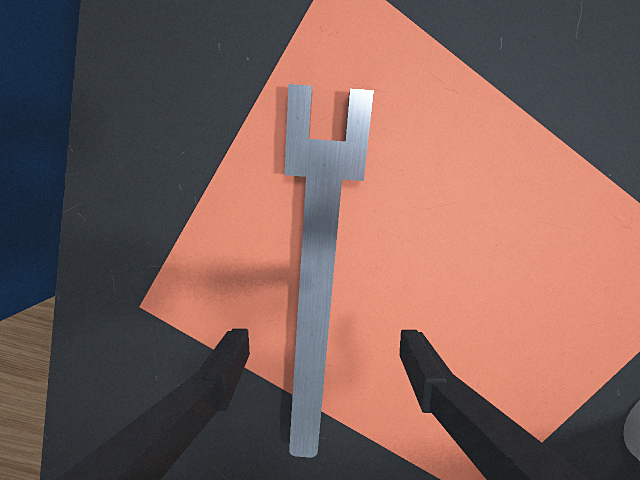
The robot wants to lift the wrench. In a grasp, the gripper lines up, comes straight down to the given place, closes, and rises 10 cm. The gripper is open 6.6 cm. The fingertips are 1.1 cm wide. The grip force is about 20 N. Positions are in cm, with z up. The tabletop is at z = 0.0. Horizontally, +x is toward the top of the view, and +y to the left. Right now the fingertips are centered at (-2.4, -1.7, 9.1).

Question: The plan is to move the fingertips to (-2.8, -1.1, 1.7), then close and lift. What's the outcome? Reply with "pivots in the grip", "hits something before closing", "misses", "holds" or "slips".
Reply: misses

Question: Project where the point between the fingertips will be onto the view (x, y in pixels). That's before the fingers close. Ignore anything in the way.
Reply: (315, 285)
